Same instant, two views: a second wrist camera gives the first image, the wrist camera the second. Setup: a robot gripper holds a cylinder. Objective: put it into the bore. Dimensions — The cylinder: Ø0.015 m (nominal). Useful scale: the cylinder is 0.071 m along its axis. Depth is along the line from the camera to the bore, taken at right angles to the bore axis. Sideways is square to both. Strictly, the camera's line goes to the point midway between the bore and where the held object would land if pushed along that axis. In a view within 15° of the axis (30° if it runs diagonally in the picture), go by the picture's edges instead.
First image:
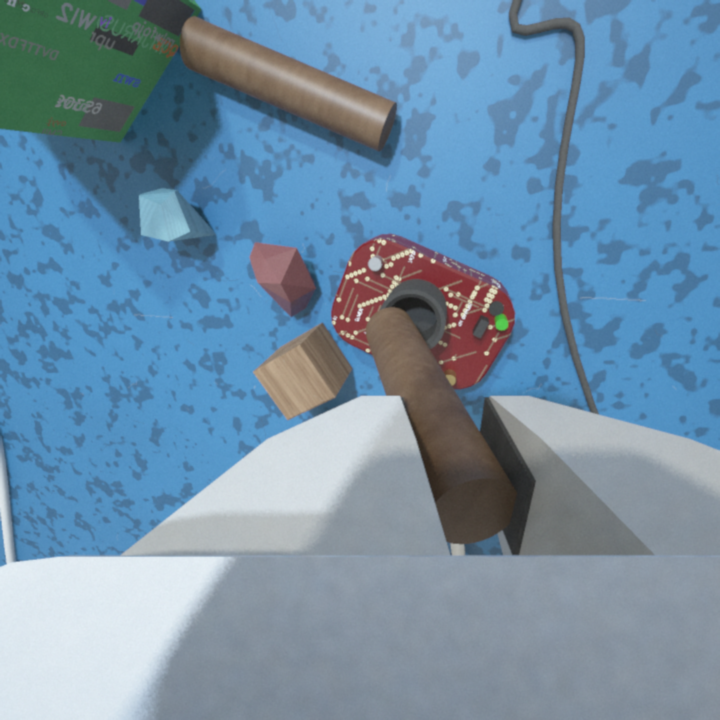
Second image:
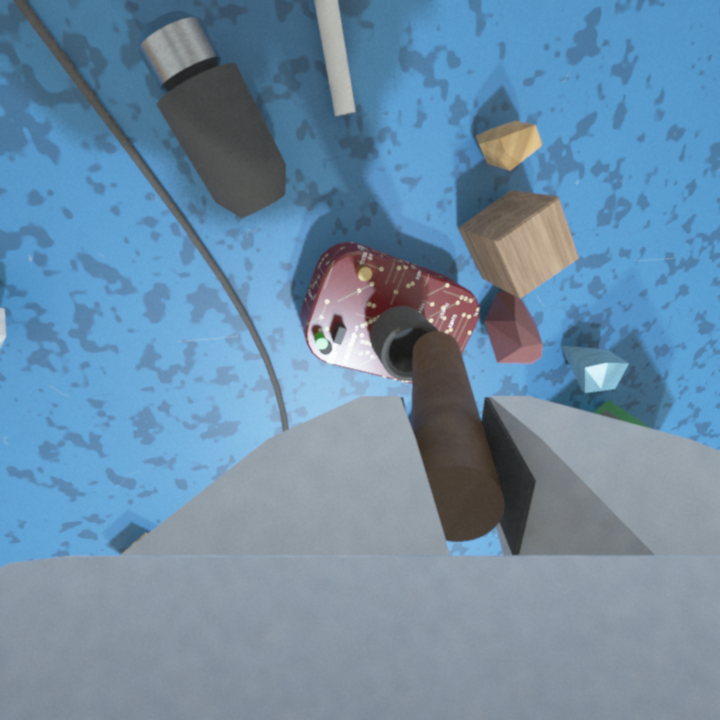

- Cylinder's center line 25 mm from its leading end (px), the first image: (407, 369)
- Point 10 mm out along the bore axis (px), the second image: (424, 365)
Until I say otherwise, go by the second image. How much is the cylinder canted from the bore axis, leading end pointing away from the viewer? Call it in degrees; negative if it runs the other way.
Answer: 17
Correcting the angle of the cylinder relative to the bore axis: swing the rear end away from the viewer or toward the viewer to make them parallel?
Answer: Away
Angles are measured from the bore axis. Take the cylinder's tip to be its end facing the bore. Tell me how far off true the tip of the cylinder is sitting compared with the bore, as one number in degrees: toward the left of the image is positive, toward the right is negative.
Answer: -12°
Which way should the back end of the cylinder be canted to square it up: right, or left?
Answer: It should be canted right.
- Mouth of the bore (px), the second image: (413, 352)
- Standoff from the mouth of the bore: 5 mm
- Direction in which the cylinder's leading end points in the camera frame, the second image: [0.13, -0.35, 0.93]
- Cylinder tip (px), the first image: (389, 330)
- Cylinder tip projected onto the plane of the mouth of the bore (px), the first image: (391, 325)
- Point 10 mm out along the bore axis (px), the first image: (406, 333)
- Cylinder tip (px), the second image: (436, 353)
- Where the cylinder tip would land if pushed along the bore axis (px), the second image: (430, 347)
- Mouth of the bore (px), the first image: (410, 322)
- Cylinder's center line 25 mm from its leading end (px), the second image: (440, 385)
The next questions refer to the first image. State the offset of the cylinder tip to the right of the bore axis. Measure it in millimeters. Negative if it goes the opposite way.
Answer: -5
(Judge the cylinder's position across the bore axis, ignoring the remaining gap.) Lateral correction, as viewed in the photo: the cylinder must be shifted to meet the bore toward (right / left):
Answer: Right
